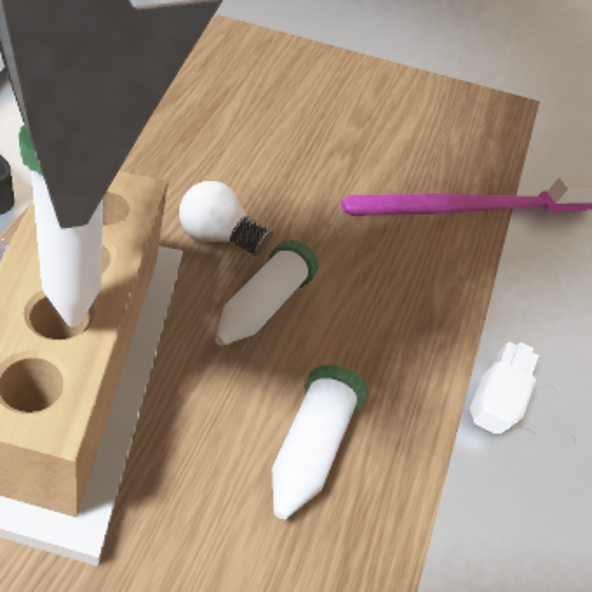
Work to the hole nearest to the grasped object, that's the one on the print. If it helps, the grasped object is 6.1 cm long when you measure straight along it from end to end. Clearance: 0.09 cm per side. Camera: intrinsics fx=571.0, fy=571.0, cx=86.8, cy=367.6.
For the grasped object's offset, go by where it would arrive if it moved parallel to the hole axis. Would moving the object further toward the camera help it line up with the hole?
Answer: No
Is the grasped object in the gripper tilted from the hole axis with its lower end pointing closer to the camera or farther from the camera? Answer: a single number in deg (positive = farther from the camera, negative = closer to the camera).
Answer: -6
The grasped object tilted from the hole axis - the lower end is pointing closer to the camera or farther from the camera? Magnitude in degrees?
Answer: 6° closer
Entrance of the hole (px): (59, 312)
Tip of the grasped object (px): (73, 322)
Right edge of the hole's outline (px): (89, 311)
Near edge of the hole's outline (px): (59, 336)
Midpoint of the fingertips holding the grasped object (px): (57, 186)
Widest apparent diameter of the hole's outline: 60 px
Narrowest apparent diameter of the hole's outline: 46 px
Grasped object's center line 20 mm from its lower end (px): (71, 271)
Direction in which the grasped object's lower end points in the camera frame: [0.01, 0.65, 0.76]
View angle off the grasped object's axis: 45°
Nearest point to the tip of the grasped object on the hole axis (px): (59, 306)
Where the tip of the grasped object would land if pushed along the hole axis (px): (73, 327)
